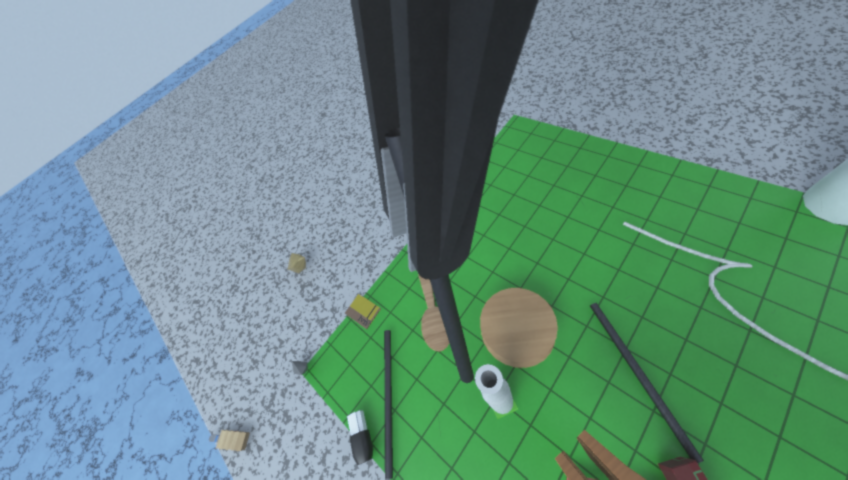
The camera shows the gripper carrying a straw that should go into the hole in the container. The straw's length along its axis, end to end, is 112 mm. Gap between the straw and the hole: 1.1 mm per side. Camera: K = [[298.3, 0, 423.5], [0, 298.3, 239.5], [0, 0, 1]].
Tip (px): (466, 376)
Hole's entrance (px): (488, 379)
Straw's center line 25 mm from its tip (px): (458, 345)
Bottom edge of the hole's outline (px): (489, 388)
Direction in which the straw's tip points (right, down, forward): [0.23, 0.77, 0.60]
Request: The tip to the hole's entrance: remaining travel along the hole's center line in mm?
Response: Unclear from nearly end-on: probably 23 to 42 mm. A side view would help.
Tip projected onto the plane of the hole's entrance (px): (475, 385)
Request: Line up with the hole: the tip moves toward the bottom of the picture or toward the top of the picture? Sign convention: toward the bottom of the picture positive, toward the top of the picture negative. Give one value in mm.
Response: -2.8
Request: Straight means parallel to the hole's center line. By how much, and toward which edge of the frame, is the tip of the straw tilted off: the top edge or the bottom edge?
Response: 17° toward the bottom edge
